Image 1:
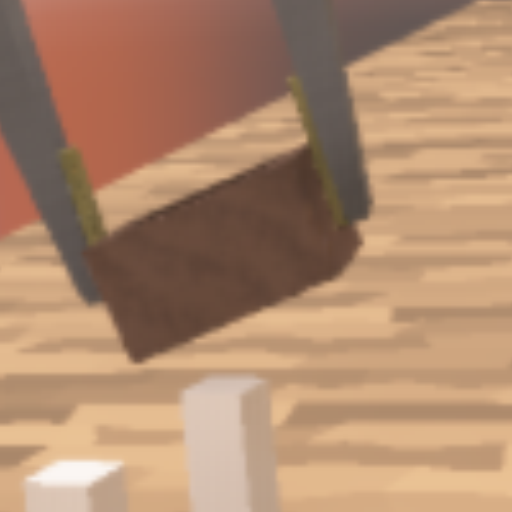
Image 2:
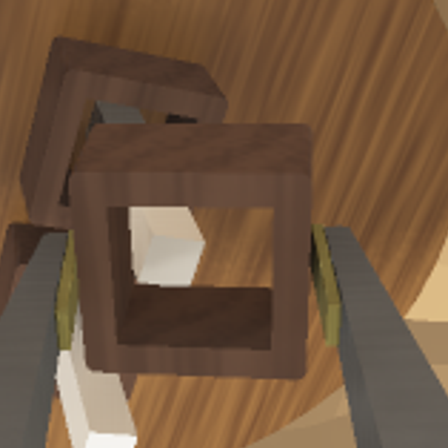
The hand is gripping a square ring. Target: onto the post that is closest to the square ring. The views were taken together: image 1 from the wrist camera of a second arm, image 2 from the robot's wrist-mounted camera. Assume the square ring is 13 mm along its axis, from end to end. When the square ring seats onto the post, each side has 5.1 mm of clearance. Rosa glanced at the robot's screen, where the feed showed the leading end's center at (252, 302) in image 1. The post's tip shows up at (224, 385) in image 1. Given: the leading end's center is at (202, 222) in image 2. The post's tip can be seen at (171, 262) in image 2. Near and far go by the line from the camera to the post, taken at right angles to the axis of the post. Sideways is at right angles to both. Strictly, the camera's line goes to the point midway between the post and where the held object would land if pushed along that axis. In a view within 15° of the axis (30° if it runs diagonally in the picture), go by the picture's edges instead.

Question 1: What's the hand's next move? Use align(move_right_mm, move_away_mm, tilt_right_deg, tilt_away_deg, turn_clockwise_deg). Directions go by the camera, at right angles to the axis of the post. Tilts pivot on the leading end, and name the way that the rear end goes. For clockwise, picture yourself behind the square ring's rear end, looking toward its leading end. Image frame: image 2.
align(-5.5, 7.9, 17, 10, 19)
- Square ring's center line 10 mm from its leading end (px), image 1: (215, 221)
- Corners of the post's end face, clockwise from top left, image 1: (180, 393), (210, 376), (268, 377), (239, 395)
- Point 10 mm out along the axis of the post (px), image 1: (216, 295)
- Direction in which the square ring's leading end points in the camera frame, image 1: [0.41, 0.91, 0.03]
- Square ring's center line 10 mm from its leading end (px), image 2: (194, 264)
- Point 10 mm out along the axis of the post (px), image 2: (190, 305)
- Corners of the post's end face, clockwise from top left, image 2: (153, 234), (205, 242), (189, 288), (137, 282)
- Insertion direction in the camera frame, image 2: [-0.20, -0.55, 0.81]
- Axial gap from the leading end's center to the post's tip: 6.9 mm
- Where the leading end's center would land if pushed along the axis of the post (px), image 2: (188, 194)
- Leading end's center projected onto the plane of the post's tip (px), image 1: (258, 362)
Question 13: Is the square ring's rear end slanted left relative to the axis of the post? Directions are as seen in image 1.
Yes
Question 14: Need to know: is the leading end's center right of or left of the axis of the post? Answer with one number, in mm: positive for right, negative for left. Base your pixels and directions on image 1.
+3.9
